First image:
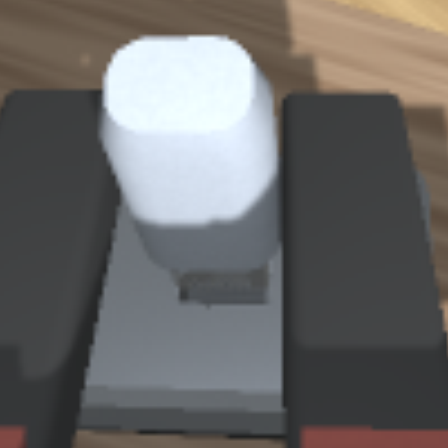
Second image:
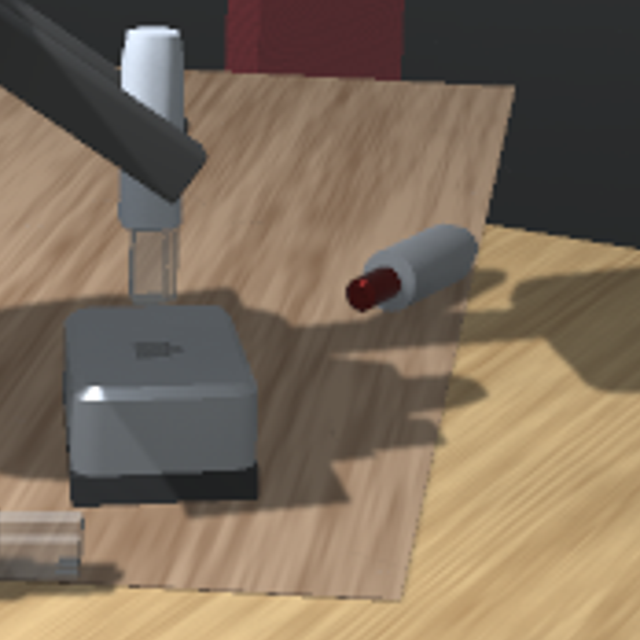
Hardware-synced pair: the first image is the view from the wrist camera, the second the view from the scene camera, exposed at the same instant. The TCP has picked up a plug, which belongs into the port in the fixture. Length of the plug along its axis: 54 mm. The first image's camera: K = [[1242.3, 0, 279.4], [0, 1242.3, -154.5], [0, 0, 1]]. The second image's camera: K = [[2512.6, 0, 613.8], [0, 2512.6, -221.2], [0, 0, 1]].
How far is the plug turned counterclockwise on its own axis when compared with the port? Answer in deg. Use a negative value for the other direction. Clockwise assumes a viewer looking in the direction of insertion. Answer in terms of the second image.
1.8
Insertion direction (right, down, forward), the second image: [-0.03, 1.00, 0.03]
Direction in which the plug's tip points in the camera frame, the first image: [0.04, 0.59, 0.81]
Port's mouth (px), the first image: [224, 278]
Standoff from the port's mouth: 10.5 mm
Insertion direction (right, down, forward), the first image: [0.00, 0.59, 0.81]
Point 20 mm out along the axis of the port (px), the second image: [155, 251]
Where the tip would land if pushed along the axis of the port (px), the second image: [146, 350]
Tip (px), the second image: [147, 298]
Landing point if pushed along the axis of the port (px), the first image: [226, 287]
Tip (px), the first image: [223, 263]
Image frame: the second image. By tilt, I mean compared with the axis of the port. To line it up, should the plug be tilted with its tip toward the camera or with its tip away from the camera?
Tilt it 2.1° with its tip away from the camera.
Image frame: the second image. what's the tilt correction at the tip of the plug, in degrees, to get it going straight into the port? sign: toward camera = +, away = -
-2.1°
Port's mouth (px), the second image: [152, 350]
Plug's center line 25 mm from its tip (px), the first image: [206, 193]
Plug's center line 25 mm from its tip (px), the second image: [150, 174]
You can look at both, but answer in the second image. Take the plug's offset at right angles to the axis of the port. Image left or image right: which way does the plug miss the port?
Image left
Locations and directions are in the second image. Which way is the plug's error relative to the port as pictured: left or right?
Left
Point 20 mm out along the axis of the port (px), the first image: [217, 228]
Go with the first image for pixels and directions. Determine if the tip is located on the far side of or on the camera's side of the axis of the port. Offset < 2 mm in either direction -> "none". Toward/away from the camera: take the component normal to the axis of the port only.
none
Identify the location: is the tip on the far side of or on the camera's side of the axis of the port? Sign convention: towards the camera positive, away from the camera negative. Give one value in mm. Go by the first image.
1.3
